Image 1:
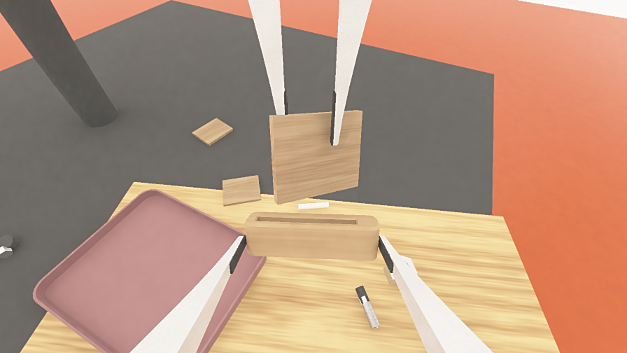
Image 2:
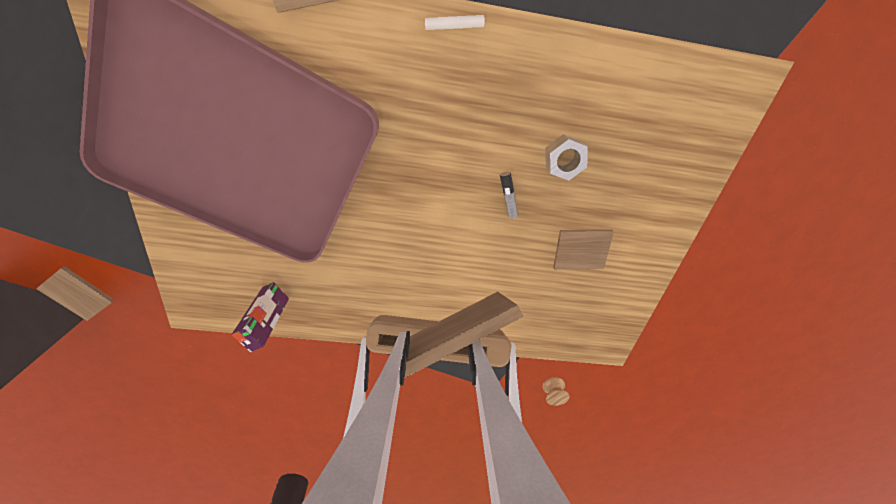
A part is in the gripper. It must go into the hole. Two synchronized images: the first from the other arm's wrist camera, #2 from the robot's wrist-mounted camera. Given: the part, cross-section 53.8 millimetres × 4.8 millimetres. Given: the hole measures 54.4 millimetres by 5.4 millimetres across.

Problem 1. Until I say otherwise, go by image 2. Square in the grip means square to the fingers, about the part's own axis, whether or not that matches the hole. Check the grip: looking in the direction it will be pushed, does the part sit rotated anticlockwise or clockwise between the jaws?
It sits rotated anticlockwise between the jaws.
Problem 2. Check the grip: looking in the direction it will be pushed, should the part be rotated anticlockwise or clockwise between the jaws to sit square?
It should be rotated clockwise between the jaws.
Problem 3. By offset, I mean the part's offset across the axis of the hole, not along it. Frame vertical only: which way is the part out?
Toward the top
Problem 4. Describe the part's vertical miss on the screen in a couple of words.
Too far up
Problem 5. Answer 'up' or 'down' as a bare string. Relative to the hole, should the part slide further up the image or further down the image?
down
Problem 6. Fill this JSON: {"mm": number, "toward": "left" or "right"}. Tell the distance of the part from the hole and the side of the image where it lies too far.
{"mm": 8, "toward": "right"}
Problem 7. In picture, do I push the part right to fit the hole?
No
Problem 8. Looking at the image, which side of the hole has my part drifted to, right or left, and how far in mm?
Right, 8 mm
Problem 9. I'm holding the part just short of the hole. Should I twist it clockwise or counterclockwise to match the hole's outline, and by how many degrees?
Clockwise, 34 degrees.
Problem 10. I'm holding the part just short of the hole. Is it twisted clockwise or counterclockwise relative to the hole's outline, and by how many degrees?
Counterclockwise, 34 degrees.
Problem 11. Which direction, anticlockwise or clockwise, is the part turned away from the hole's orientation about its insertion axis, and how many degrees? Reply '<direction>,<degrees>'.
anticlockwise,34
